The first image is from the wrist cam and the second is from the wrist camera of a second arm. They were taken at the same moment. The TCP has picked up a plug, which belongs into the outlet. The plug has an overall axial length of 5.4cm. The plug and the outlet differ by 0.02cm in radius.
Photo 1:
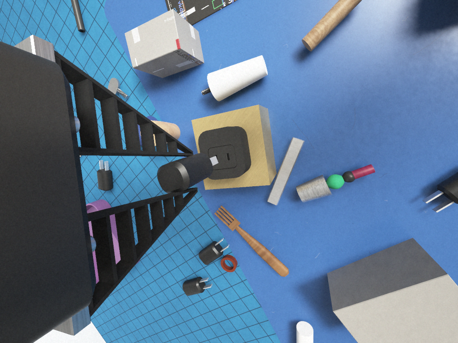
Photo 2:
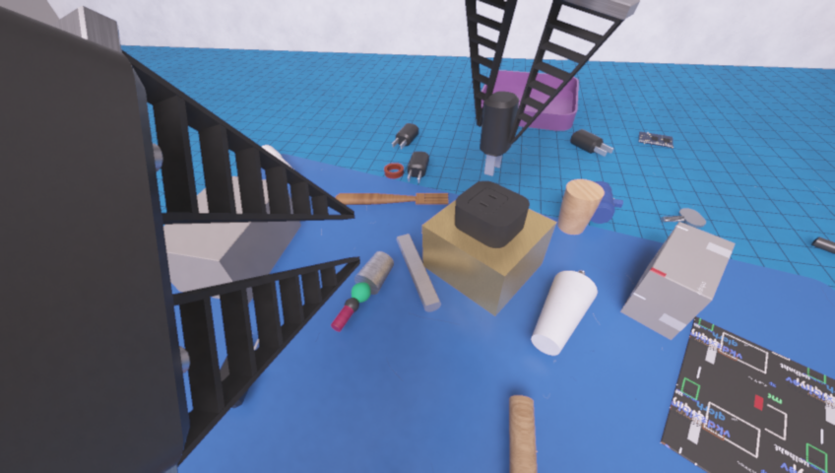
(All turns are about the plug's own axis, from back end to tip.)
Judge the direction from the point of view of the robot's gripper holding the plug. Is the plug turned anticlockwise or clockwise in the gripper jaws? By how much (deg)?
11° anticlockwise
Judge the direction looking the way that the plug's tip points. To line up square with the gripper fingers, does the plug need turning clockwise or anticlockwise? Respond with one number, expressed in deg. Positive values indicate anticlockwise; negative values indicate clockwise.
-11
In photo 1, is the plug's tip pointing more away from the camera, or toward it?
Away
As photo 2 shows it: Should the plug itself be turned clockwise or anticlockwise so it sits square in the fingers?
Clockwise
